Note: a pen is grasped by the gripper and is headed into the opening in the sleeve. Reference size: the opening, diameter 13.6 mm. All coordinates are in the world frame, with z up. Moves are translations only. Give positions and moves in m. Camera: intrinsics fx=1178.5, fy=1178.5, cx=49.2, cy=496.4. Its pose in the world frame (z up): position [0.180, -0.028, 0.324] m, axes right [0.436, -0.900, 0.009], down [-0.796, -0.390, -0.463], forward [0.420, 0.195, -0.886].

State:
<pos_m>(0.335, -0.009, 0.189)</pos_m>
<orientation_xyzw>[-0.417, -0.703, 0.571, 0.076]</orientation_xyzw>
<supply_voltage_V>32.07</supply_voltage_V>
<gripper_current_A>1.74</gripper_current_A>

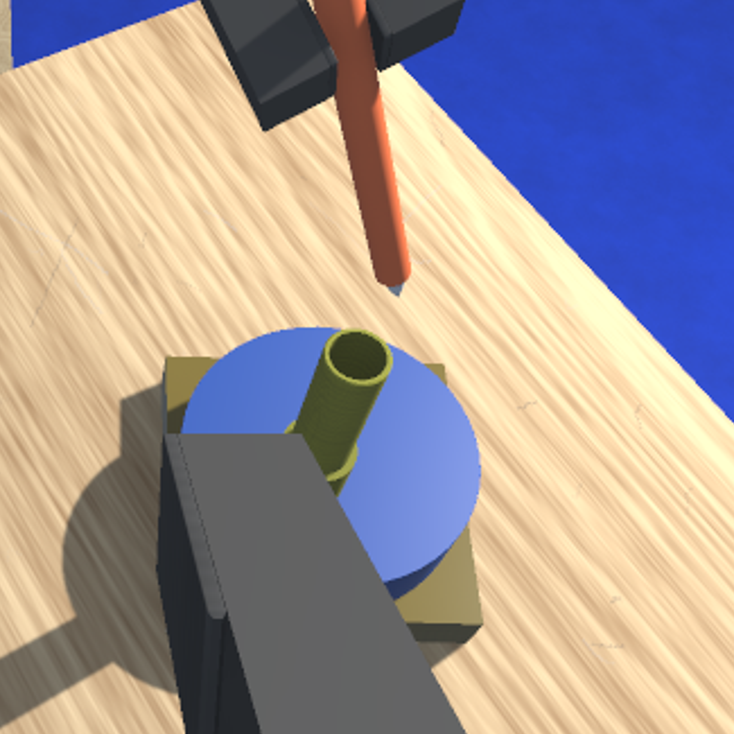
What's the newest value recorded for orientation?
[-0.417, -0.703, 0.571, 0.076]

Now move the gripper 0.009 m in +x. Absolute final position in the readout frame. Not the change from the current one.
(0.344, -0.009, 0.189)

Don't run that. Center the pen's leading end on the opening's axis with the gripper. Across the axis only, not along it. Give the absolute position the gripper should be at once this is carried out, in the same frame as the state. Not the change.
(0.334, -0.006, 0.189)
